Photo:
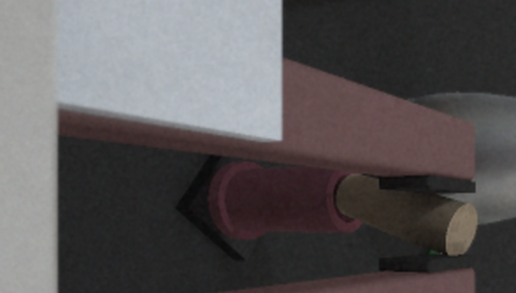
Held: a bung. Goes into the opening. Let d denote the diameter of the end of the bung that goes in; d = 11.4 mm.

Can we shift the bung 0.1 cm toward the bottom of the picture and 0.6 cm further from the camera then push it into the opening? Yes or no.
No. Swing the bung's tail end 16 degrees toward the top of the picture and 5 degrees further from the camera, pivoting on its tip. Then make that move, and slide it straight in.
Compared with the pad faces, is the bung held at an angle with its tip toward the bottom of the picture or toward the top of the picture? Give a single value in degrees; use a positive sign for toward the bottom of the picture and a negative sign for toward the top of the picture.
-16
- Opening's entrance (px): (348, 198)
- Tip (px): (351, 194)
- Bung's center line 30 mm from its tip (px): (458, 230)
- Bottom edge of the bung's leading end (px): (347, 214)
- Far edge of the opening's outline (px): (362, 198)
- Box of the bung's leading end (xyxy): [336, 173, 365, 214]
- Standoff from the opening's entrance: 0.5 cm
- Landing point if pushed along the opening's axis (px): (332, 194)
